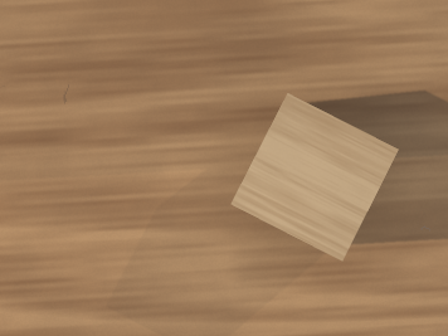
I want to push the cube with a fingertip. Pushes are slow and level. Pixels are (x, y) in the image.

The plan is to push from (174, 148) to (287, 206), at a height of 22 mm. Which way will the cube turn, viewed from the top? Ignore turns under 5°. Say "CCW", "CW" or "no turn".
CCW
